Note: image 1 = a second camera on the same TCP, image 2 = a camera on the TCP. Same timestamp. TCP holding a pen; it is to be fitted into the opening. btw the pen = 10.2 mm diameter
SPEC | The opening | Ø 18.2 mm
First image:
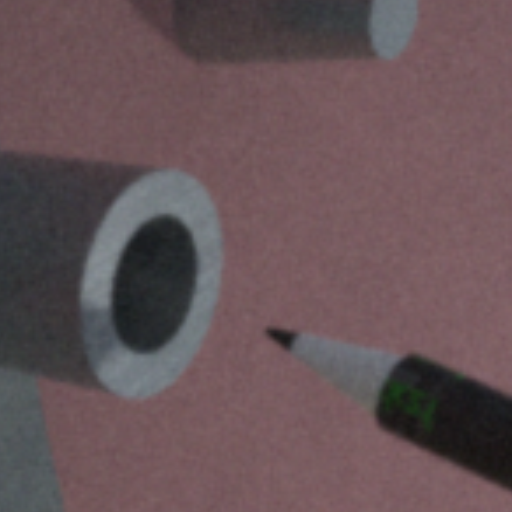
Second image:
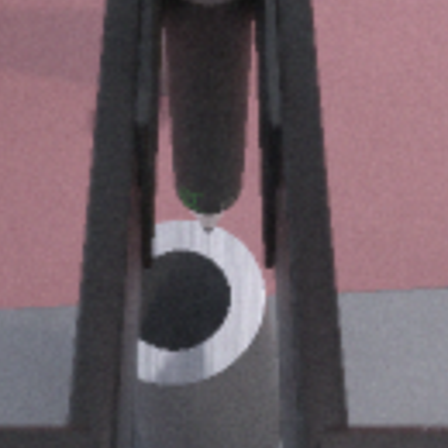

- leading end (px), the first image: [267, 330]
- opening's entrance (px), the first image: [155, 284]
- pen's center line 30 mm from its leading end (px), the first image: [448, 414]
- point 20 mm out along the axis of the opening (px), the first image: [279, 307]
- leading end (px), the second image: [208, 230]
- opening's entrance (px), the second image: [177, 299]
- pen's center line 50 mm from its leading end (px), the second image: [208, 108]
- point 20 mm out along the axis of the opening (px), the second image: [160, 245]
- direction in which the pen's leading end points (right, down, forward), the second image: [0.00, 0.48, 0.88]
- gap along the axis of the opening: 13.8 mm
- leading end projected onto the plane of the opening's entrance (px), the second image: [217, 267]
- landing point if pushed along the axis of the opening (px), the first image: [185, 314]
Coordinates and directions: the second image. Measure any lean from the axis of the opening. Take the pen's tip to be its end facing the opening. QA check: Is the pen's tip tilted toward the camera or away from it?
The tip is tilted 10° away from the camera.
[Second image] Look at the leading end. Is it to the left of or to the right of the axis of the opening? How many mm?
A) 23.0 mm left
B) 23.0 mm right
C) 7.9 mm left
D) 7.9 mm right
D
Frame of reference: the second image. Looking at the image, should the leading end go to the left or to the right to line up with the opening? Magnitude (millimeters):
left, 7.9 mm
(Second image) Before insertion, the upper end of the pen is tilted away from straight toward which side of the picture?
Right
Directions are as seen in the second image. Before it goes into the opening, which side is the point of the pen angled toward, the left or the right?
It's angled toward the left.
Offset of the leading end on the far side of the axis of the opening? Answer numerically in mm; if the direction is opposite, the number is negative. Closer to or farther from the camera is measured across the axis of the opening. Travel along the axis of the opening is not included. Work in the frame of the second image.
3.4
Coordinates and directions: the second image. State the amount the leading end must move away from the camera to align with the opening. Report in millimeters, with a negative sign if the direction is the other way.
-3.4
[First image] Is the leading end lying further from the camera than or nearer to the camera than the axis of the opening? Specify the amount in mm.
further, 8.1 mm
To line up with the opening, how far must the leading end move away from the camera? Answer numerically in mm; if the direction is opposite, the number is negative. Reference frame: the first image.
-8.1
